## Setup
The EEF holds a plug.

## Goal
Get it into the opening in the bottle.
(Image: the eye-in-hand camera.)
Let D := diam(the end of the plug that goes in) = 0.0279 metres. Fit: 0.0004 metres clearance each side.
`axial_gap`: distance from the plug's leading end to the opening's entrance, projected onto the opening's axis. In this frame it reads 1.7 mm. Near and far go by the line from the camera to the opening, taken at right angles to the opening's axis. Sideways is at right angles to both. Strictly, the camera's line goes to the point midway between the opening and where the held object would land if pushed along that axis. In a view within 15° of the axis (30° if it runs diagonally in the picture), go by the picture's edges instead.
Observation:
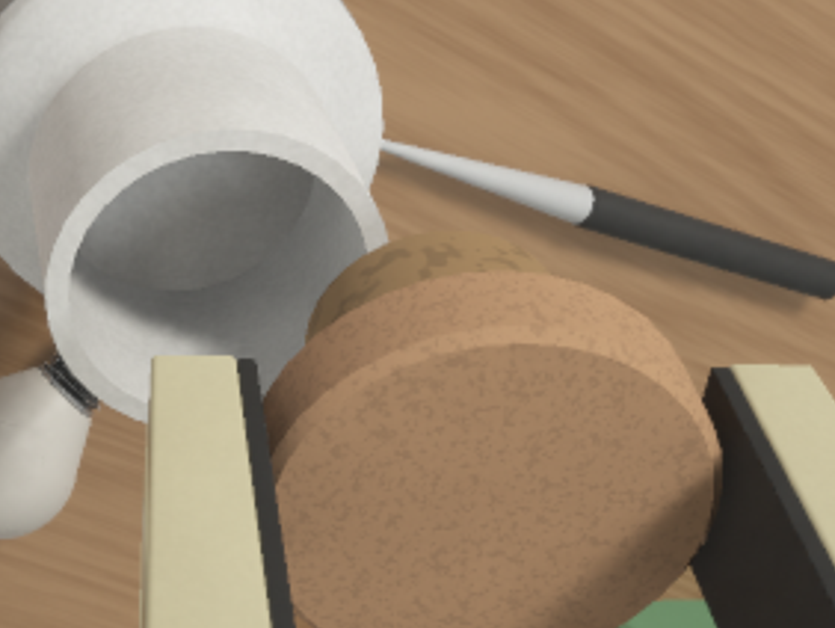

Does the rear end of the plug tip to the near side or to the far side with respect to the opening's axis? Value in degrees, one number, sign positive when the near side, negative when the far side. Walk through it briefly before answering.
If it were straight, the plug would be seen about 36° from end-on
It's seen about 39° from end-on
Its rear end leans 39 - 36 = 3° to the far side, so its leading end points to the near side
So: -3

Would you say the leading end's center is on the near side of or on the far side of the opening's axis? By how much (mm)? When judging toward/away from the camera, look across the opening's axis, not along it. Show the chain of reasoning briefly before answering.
Leading end at x=434, y=338, opening at x=219, y=288
Gap along the axis ≈ 1.7 mm
Pushed straight in, it lands at x=430, y=329
Its miss has a component of 118.5 px to the far side
Scale that way ≈ 8.71 px/mm
Offset = 118.5 / 8.71 = 13.6 mm
So: far side, 13.6 mm

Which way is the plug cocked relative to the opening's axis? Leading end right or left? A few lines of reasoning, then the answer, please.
Leading end at x=434, y=338
20 mm back along its center line: x=476, y=478
If it were straight, that would be at x=498, y=461
The difference has a component of 26.2 px left
At about 11.77 px/mm, that's 26.2 / 11.77 = 2.2 mm
Its rear end leans asin(2.2 / 20) = 6° that way, so its leading end points right
So: right

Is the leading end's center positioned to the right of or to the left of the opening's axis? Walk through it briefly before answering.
Leading end at x=434, y=338, opening at x=219, y=288
Gap along the axis ≈ 1.7 mm
Pushed straight in, it lands at x=430, y=329
Its miss has a component of 178.3 px right
Scale that way ≈ 10.51 px/mm
Offset = 178.3 / 10.51 = 17.0 mm
So: right

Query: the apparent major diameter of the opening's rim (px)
303 px

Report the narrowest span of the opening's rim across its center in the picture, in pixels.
256 px

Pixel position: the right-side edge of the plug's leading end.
x=562, y=297

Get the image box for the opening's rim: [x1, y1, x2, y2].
[69, 151, 368, 413]

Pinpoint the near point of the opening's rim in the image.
x=163, y=165

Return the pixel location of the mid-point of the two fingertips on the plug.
x=467, y=437

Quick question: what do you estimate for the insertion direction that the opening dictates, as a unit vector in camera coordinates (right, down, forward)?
[-0.08, -0.49, 0.87]

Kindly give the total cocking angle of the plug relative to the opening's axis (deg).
7°
